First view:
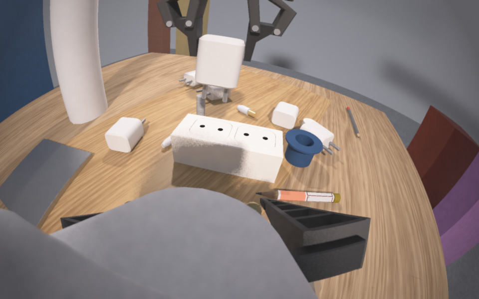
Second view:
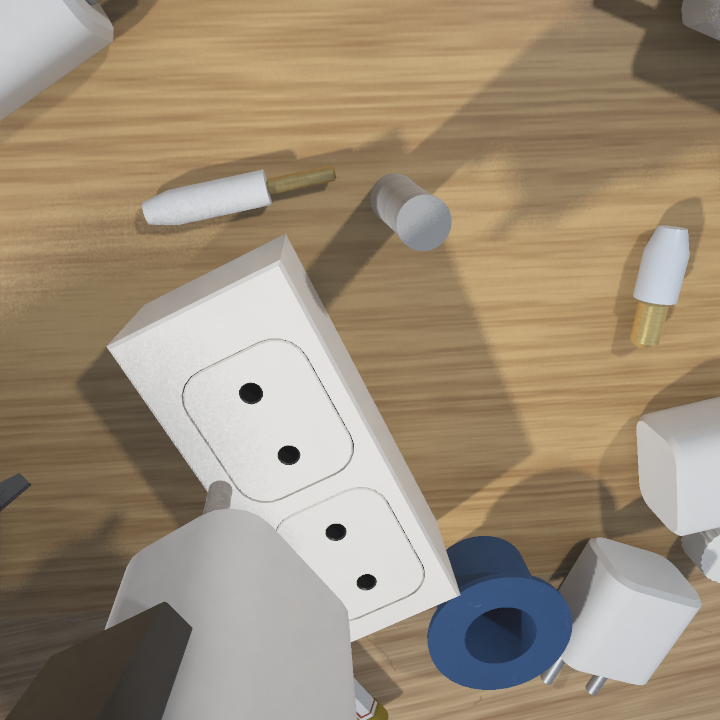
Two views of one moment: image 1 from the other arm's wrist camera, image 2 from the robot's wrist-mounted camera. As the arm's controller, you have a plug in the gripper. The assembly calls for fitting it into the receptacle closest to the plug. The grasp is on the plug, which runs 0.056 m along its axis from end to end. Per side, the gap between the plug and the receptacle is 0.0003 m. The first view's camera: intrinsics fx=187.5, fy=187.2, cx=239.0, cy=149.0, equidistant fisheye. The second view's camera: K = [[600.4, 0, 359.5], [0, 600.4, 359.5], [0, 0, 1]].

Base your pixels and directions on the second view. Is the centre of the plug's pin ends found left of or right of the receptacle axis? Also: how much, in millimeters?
Left, 1.3 mm
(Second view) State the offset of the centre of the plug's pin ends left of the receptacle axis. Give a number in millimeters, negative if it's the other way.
+1.3
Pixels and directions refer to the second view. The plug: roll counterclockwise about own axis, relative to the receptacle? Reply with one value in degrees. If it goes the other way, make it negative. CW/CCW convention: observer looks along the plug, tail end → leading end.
+7
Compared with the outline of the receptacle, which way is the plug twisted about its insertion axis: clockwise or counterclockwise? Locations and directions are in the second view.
It's twisted counterclockwise.
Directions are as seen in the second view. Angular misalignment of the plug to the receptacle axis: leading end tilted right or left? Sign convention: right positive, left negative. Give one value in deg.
-1
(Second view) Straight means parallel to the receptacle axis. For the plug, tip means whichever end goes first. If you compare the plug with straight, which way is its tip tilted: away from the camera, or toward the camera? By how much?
Toward the camera, 5 degrees
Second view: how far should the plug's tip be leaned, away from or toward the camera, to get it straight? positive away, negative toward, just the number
+5°
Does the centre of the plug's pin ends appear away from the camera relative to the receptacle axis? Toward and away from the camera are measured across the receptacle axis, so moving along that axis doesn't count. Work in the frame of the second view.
Yes
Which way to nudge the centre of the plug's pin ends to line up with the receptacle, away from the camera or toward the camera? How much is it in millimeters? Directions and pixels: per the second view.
Toward, 3.9 mm
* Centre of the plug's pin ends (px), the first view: (214, 99)
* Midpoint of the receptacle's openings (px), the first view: (211, 127)
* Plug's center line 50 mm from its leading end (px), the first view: (222, 45)
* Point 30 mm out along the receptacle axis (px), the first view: (212, 100)
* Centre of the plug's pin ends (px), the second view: (251, 520)
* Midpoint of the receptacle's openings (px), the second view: (270, 425)
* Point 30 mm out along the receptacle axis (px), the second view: (261, 495)
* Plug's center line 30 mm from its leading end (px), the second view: (235, 656)
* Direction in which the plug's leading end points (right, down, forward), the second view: [-0.08, -0.44, 0.89]
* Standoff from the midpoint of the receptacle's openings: 32.8 mm
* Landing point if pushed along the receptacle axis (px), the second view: (263, 438)
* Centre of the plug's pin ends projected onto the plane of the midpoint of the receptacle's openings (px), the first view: (212, 129)
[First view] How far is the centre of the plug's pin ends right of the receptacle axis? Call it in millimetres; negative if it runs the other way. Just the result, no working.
+1.4
